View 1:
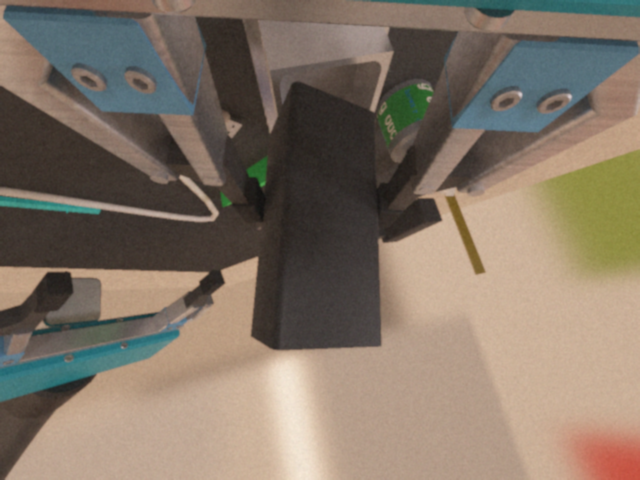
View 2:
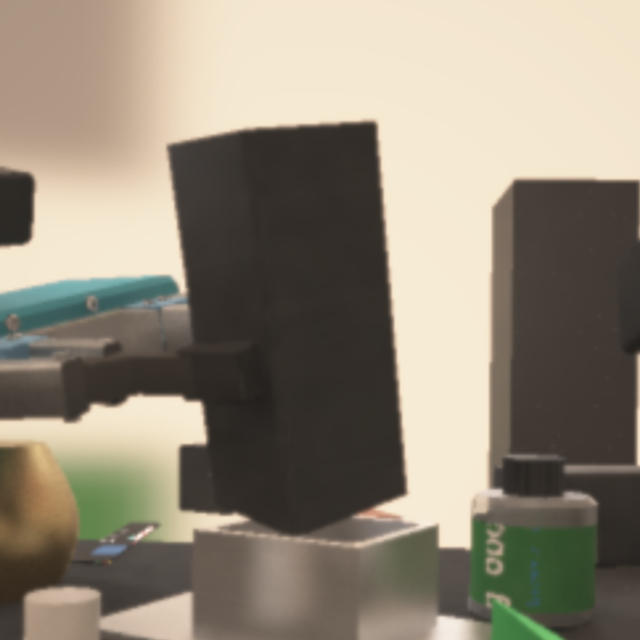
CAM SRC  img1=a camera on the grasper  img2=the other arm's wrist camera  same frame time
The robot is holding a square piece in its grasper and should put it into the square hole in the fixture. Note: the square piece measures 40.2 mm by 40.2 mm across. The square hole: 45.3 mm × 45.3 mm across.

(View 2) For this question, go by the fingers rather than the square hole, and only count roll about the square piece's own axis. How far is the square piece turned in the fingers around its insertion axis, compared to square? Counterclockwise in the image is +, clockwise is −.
-23.1°

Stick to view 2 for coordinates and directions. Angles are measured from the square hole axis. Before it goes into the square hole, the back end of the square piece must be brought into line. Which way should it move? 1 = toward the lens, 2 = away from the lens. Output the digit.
2

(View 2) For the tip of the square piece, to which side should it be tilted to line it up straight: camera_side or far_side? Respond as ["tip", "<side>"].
["tip", "camera_side"]

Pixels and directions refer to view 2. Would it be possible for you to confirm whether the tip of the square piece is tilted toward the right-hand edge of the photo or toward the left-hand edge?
It is tilted toward the right-hand edge.

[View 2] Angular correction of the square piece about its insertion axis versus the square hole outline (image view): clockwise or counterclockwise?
counterclockwise

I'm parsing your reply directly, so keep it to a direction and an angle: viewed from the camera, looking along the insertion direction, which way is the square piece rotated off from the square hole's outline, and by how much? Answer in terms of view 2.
clockwise 23.1°

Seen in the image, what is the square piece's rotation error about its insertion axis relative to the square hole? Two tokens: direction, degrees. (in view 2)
clockwise 23.1

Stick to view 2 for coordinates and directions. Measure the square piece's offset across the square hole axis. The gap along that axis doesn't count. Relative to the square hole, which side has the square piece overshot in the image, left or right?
Left

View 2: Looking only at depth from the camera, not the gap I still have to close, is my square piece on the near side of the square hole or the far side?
It's on the near side.

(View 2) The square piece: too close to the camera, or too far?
Too close

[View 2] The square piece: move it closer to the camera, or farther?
Farther
